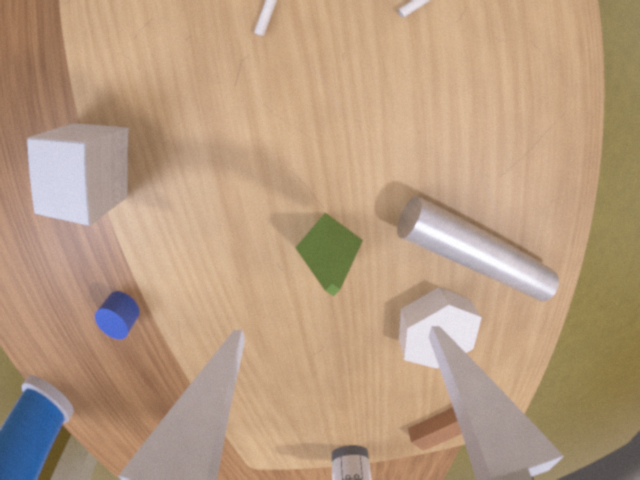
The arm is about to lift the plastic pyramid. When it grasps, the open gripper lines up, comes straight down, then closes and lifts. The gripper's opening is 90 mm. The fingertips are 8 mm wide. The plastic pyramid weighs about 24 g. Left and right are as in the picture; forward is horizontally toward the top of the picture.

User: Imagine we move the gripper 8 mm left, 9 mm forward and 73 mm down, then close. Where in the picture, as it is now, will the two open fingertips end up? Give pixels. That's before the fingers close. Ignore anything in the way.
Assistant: [249, 246] and [387, 245]

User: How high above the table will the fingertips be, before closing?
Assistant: 19 mm

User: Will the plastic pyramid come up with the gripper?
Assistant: No.

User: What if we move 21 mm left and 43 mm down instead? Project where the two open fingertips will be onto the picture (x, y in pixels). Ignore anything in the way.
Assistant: [221, 284] and [374, 283]

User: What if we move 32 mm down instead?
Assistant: [253, 295] and [414, 293]

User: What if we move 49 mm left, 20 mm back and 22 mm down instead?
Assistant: [174, 330] and [327, 334]

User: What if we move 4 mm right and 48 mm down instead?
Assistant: [264, 279] and [413, 277]

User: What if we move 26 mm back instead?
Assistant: [250, 369] and [420, 365]

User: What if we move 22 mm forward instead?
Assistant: [237, 298] and [438, 294]

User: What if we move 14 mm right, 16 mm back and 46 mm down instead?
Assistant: [282, 302] and [425, 299]

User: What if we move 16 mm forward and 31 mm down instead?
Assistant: [249, 272] and [419, 270]
